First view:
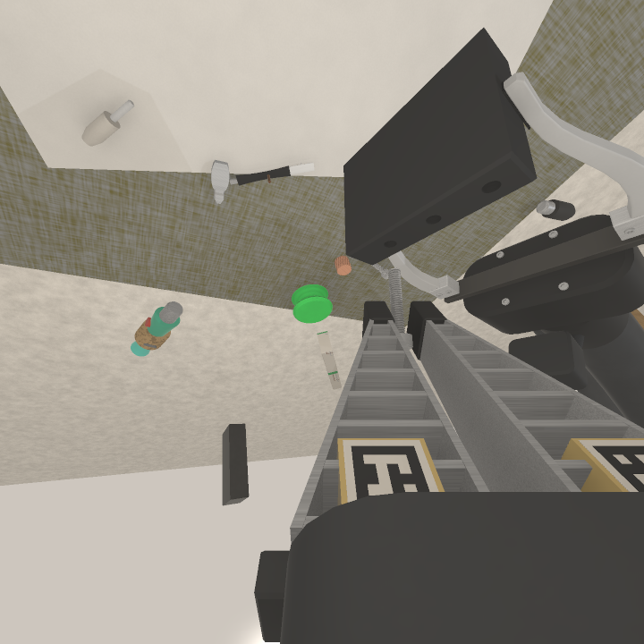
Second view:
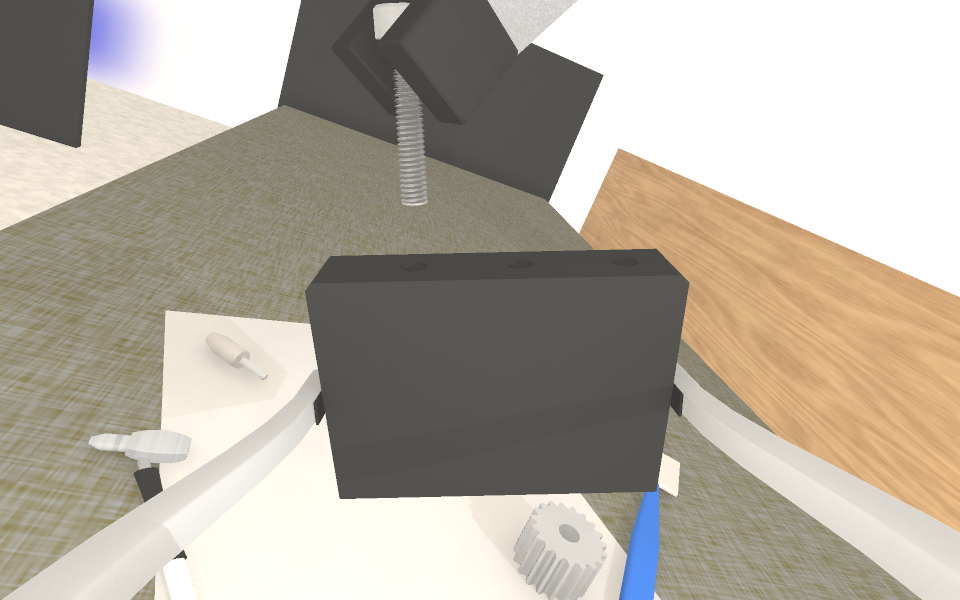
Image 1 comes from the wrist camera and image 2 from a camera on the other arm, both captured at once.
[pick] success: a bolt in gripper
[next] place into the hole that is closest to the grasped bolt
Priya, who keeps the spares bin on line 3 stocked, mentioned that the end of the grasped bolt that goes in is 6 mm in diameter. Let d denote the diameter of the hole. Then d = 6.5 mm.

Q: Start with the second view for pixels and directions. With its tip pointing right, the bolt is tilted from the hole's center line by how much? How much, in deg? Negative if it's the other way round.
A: 0
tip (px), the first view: (394, 270)
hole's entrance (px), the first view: (390, 244)
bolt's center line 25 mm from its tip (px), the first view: (397, 319)
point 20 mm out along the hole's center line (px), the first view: (393, 281)
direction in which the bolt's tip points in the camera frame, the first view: [0.00, -0.96, 0.30]
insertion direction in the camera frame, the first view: [0.00, -0.96, 0.28]
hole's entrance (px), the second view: (414, 266)
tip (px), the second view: (414, 202)
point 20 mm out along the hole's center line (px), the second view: (407, 180)
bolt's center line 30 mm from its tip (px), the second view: (405, 53)
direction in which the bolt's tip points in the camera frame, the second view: [0.01, 0.92, 0.40]
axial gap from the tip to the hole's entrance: 15.0 mm
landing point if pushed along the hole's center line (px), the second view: (419, 265)
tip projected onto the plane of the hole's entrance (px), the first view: (391, 243)
